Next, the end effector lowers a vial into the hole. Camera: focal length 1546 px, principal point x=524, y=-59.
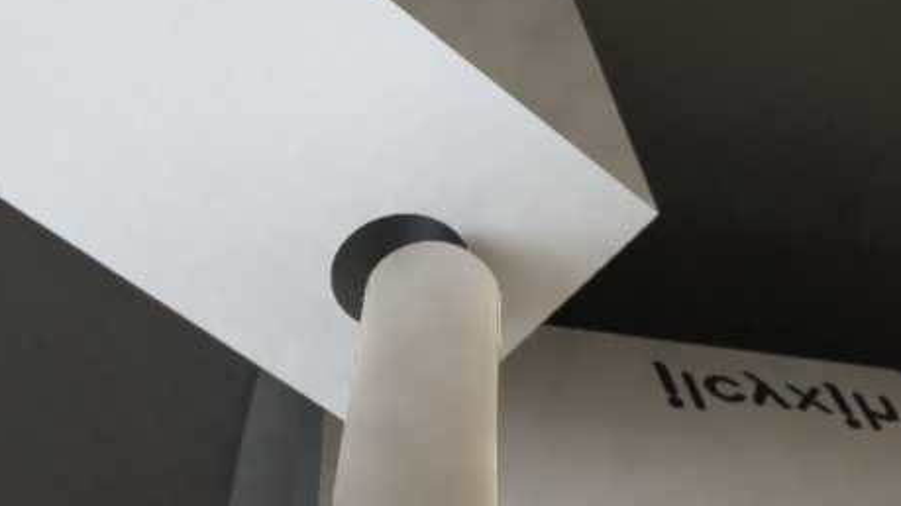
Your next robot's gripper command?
Swing the vial's back end 8.0° to the right, pivoting on its tip. Shift the vial 2 mm to the left and 2 mm nearer to the camera. Then push it straight in.
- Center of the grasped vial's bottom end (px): x=433, y=292
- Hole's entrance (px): x=401, y=273
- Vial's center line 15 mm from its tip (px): x=421, y=417
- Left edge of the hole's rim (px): x=330, y=284
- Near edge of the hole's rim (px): x=393, y=214
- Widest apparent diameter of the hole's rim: 143 px
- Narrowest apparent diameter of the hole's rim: 117 px
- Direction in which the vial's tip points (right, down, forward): [0.00, -0.39, 0.92]

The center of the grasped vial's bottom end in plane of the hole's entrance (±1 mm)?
Yes
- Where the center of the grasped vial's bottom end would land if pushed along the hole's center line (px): x=432, y=286
